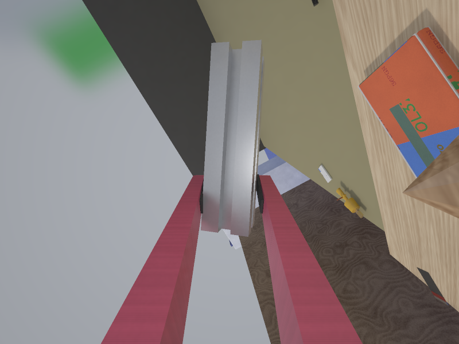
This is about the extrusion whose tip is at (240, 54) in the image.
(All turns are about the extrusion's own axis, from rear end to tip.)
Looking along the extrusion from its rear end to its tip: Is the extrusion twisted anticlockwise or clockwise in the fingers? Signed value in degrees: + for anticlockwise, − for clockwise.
12
